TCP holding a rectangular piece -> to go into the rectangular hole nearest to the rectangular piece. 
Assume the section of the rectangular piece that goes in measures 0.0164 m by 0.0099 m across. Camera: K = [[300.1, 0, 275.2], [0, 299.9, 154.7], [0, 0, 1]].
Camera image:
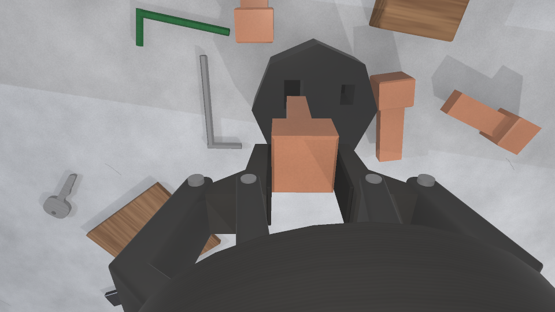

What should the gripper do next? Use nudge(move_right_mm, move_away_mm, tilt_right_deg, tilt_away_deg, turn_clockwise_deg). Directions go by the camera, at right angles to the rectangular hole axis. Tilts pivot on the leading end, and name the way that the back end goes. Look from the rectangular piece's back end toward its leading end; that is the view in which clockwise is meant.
nudge(0.4, 0.2, 0, 0, 0)

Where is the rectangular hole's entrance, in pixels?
[293, 94]

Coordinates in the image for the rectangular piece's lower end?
[295, 110]

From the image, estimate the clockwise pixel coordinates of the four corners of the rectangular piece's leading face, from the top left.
[286, 96], [305, 96], [304, 125], [286, 125]

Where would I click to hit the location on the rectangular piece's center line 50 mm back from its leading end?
[301, 151]

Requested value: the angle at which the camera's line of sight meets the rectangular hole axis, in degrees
16°

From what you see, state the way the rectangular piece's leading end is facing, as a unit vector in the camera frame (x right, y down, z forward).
[0.01, -0.45, 0.89]

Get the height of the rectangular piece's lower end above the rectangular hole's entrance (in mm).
32.7 mm

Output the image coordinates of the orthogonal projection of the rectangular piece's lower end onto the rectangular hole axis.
[296, 111]

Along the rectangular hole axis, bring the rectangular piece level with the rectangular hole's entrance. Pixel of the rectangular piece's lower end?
[292, 94]
